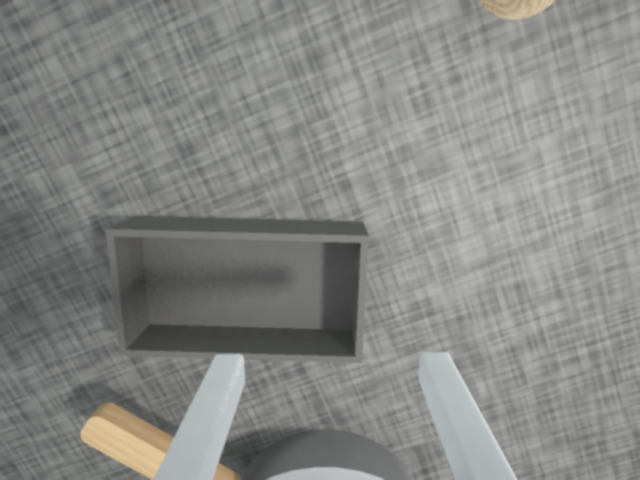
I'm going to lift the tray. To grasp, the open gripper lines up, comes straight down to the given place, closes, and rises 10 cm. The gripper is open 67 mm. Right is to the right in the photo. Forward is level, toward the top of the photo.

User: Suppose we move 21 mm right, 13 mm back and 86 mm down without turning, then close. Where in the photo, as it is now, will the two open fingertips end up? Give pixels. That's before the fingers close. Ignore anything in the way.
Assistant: [309, 308] and [422, 306]

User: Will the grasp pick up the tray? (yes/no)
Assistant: yes
